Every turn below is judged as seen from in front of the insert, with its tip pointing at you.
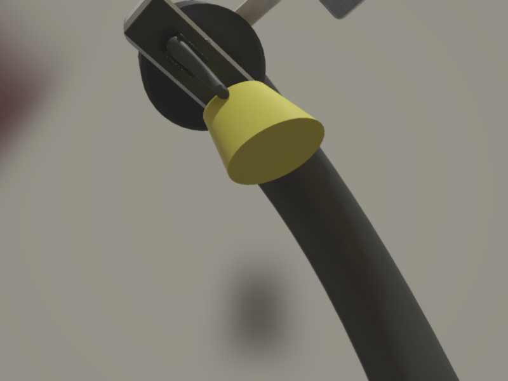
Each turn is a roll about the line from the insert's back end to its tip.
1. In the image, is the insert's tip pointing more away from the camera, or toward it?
Toward
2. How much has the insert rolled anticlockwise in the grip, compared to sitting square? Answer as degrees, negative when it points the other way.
-20.6
